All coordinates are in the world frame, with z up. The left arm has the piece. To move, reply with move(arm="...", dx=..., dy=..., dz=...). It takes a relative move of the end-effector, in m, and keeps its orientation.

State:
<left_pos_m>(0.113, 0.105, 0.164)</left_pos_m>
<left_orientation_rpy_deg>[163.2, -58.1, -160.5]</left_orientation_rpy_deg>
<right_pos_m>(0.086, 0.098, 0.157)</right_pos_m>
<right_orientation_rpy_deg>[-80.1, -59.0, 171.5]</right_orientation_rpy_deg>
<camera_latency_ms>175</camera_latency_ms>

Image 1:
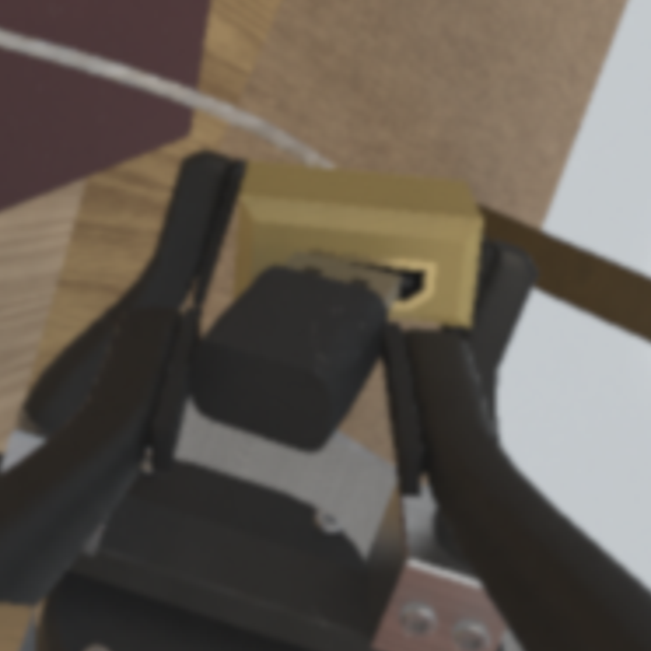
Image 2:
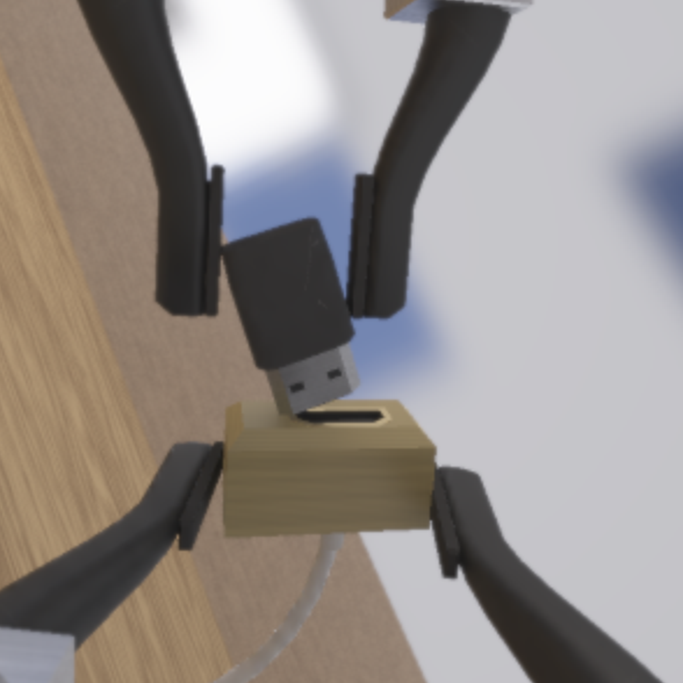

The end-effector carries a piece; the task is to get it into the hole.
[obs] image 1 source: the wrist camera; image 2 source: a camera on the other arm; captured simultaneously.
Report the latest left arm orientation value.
[163.2, -58.1, -160.5]

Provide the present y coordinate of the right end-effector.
0.098

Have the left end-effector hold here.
move(arm="left", dx=0.000, dy=0.000, dz=0.000)
